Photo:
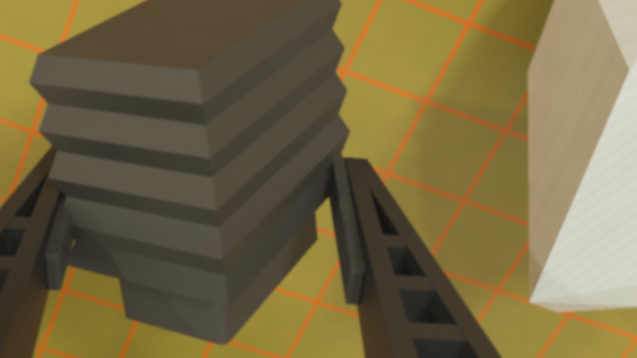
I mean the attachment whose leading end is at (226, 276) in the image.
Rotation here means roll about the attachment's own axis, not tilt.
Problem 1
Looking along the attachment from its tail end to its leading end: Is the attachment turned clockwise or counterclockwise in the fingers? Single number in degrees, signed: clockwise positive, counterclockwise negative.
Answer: +30
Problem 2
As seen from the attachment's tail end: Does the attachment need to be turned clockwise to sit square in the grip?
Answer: no
